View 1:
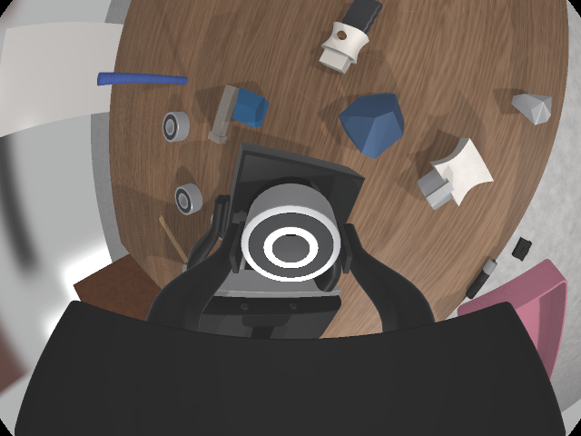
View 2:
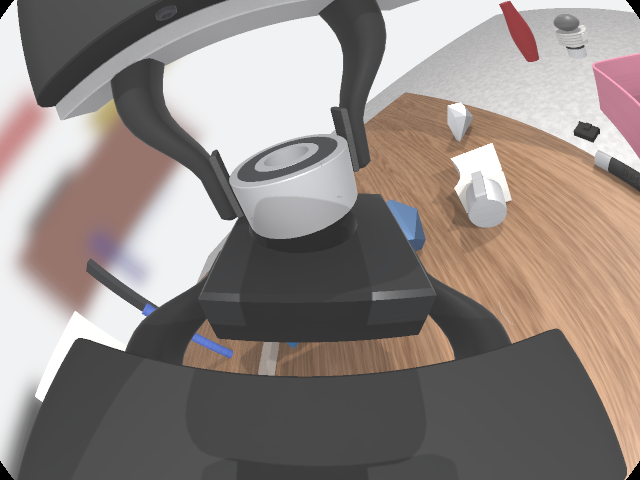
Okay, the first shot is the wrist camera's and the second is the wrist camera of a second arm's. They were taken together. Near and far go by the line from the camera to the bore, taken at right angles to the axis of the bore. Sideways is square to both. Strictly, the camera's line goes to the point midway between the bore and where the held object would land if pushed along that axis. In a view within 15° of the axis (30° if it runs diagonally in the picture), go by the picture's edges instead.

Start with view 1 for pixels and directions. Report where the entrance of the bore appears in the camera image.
(287, 215)

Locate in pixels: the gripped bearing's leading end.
(291, 223)

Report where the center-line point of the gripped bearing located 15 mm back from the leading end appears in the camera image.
(290, 243)

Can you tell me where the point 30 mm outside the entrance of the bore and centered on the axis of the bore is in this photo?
(305, 252)

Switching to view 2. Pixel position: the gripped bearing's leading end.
(301, 201)

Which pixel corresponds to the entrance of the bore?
(302, 220)

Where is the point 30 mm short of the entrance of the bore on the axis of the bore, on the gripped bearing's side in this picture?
(299, 143)

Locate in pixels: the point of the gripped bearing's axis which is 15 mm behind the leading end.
(289, 165)

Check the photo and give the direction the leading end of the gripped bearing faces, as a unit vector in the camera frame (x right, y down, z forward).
[0.25, 0.74, 0.62]

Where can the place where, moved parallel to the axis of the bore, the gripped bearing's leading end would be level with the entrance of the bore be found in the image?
(302, 220)

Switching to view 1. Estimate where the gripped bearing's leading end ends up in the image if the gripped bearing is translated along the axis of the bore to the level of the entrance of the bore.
(286, 215)

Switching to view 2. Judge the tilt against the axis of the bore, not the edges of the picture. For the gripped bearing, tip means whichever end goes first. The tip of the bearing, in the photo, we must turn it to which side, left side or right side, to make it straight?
left

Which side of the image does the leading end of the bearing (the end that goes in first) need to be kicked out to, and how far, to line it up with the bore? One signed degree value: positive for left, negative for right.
14.4°

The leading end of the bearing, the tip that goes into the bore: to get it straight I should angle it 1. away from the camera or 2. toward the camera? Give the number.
2

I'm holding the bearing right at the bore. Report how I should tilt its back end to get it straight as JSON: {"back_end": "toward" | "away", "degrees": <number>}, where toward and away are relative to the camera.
{"back_end": "away", "degrees": 5.0}

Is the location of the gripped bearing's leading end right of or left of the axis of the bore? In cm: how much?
left, 0.01 cm
